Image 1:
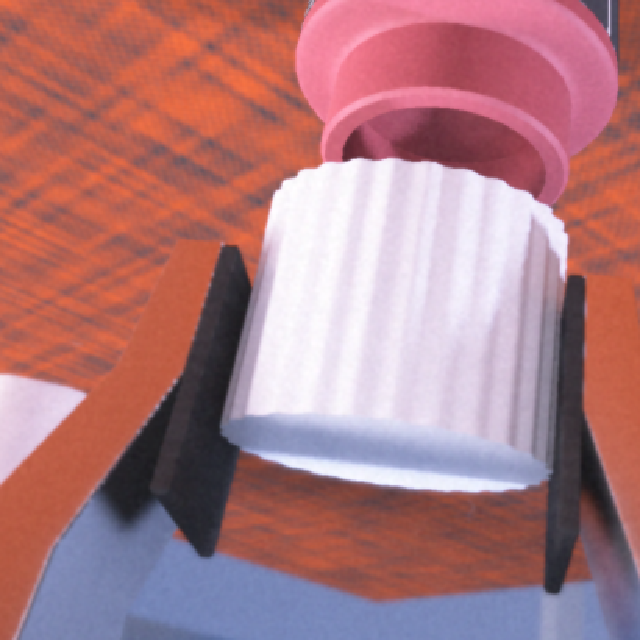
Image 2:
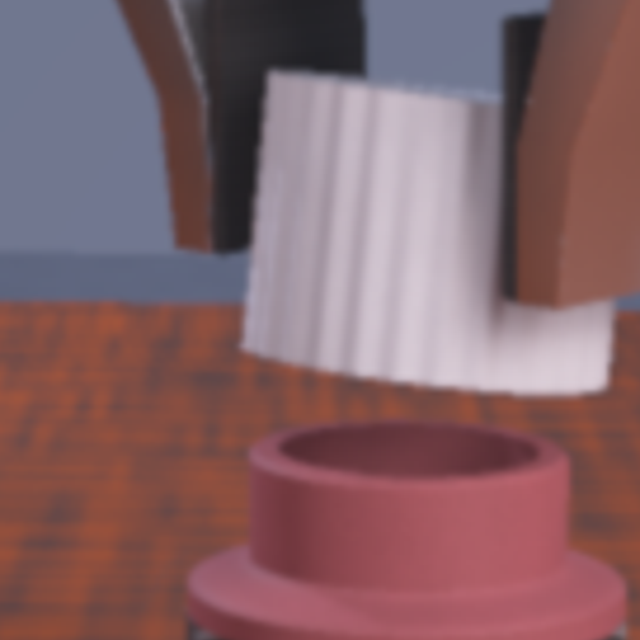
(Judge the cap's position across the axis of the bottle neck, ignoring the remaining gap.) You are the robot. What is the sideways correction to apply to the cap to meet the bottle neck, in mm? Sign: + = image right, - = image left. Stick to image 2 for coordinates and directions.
-1.6 mm
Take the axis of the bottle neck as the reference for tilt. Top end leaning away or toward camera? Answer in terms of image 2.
away
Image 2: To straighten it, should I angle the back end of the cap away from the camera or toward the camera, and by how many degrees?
Toward the camera, 5 degrees
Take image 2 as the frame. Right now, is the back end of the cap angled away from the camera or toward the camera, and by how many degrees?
Away from the camera, 5 degrees
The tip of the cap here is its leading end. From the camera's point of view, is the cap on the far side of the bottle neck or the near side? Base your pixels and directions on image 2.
The near side
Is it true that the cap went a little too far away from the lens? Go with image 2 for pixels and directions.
No
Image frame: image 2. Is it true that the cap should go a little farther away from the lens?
Yes
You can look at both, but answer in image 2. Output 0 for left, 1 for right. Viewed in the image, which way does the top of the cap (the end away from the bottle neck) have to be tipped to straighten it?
0
